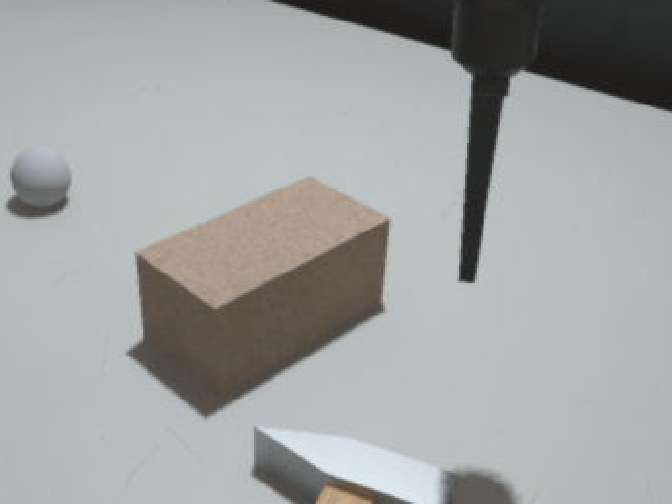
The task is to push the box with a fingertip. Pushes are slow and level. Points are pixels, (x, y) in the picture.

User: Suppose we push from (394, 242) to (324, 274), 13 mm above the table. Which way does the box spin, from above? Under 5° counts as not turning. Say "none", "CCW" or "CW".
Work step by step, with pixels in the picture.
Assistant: In the picture, it goes mostly left.
The center of mass is at (267, 277). Projected to the push's height, it's at (266, 301).
The push's line passes through the center of mass.
Pushing left, through the center of mass, slides it with almost no turn.
Answer: none
